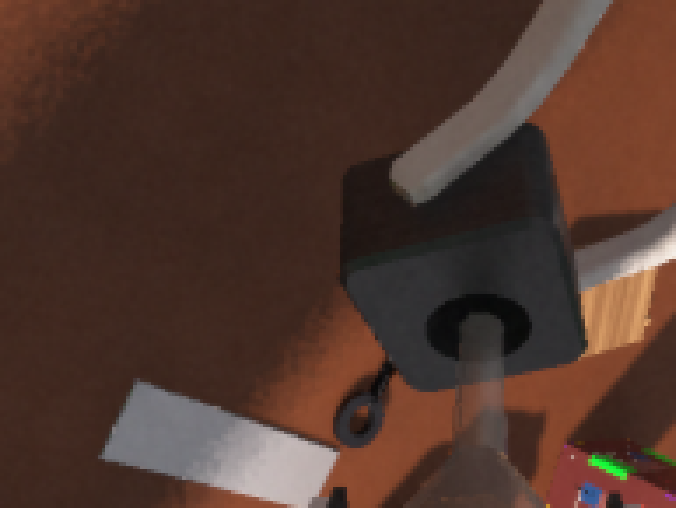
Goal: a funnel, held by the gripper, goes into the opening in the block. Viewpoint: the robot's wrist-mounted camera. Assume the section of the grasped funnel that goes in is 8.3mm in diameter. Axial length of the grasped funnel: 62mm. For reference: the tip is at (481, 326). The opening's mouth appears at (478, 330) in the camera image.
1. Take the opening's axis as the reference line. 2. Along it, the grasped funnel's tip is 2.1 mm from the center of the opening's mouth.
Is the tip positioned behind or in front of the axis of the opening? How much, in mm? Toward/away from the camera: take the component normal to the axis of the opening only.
3.5 mm in front
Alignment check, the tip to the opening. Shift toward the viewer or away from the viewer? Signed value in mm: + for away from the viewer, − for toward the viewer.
3.5
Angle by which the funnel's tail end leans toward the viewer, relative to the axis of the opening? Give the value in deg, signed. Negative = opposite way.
1
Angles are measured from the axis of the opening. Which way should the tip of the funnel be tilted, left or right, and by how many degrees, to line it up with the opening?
Left, 4 degrees
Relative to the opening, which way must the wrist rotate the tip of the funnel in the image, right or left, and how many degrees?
Left, 4 degrees
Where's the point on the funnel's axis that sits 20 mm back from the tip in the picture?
(479, 431)
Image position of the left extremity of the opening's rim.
(425, 333)
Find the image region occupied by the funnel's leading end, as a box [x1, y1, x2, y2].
[461, 313, 502, 339]
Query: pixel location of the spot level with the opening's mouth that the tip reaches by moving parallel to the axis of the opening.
(480, 316)
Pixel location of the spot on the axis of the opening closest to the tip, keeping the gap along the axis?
(479, 340)
